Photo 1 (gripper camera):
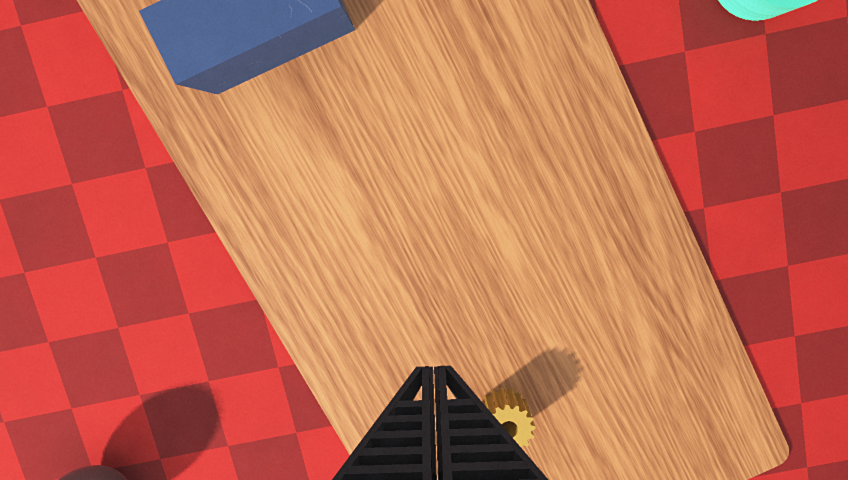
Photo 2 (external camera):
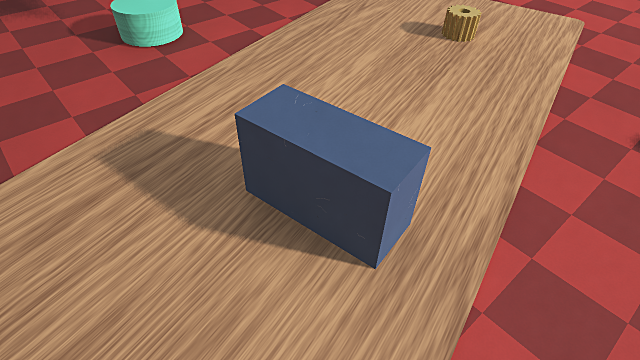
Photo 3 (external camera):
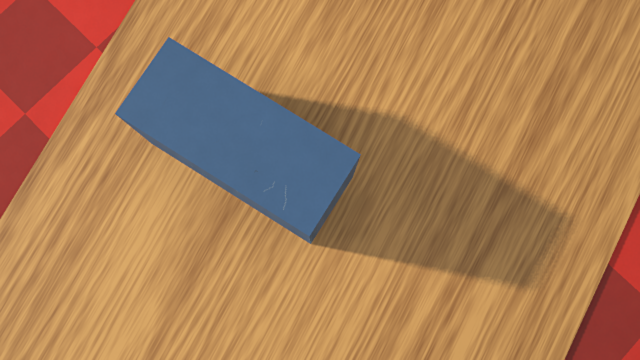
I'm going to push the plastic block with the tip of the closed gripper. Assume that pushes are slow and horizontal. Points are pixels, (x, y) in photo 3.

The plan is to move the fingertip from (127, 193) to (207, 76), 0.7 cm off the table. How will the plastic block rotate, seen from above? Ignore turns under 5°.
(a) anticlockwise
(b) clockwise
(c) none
b
